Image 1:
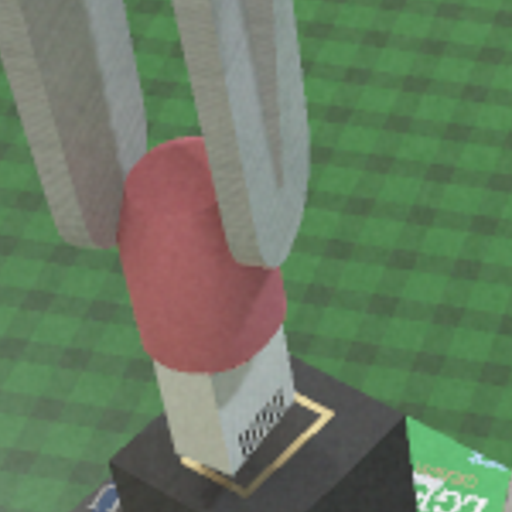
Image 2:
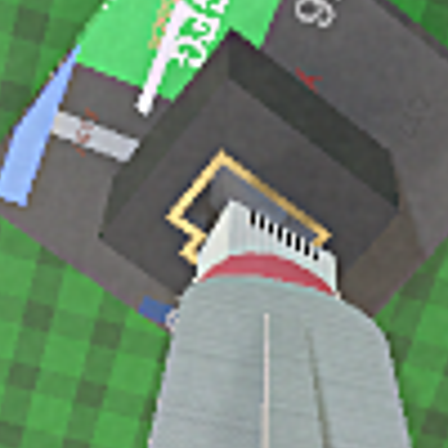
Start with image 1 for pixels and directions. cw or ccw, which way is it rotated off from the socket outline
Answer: ccw

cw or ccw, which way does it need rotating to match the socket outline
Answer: cw

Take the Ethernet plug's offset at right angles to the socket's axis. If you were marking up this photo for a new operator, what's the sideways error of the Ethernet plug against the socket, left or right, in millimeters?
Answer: Left, 2 mm

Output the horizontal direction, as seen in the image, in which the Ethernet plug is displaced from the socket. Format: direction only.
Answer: left

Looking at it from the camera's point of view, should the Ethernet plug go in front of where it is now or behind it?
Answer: behind

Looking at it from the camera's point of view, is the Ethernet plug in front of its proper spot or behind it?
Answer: front
